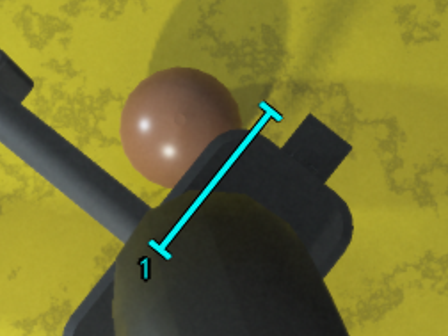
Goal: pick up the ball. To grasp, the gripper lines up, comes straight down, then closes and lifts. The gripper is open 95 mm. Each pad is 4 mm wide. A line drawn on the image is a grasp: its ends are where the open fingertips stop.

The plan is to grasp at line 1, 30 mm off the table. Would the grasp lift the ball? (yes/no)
no
